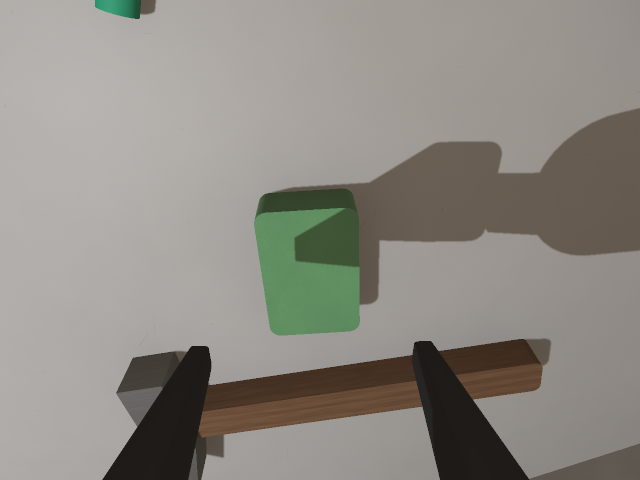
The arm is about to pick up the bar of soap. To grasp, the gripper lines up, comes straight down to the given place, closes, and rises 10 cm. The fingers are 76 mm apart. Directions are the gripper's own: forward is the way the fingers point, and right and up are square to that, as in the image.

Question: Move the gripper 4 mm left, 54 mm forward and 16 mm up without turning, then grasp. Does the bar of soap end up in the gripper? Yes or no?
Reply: No

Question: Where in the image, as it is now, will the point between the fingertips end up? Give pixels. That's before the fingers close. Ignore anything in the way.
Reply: [301, 243]

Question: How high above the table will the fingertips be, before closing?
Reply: 33 mm

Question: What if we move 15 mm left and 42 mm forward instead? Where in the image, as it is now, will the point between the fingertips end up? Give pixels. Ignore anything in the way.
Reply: [279, 286]

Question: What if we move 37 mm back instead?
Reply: [313, 445]
